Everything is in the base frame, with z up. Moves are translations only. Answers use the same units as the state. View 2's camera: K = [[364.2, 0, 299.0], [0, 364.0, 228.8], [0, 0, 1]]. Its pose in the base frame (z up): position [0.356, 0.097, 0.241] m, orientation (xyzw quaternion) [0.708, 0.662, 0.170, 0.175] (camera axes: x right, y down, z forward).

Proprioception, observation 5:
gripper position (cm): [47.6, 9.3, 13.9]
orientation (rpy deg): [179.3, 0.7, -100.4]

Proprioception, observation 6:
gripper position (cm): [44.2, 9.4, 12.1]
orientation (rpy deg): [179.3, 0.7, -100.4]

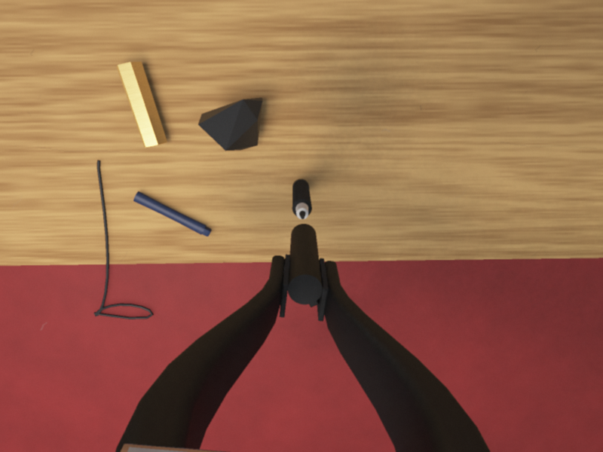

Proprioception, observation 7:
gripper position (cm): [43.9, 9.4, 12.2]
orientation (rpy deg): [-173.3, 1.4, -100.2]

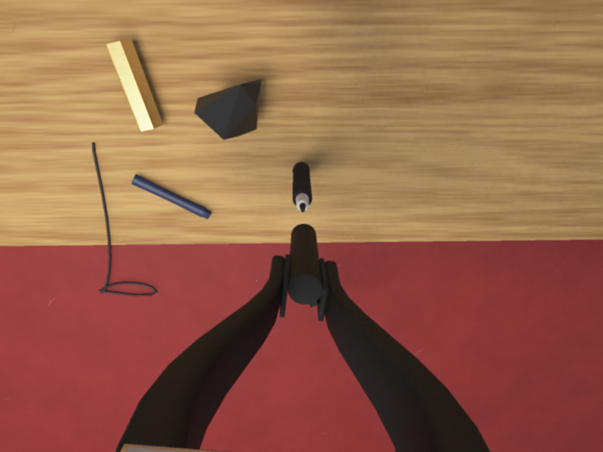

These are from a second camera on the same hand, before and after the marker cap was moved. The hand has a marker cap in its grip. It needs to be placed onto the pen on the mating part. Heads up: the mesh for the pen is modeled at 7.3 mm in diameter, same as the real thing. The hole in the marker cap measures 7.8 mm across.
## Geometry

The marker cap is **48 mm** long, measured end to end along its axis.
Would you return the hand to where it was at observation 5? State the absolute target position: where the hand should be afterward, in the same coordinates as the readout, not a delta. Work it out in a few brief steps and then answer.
Now at [43.9, 9.4, 12.2]
Move by [3.7, -0.1, 1.7]
x: 43.9 + 3.7 = 47.6
y: 9.4 - 0.1 = 9.3
z: 12.2 + 1.7 = 13.9
So: [47.6, 9.3, 13.9]
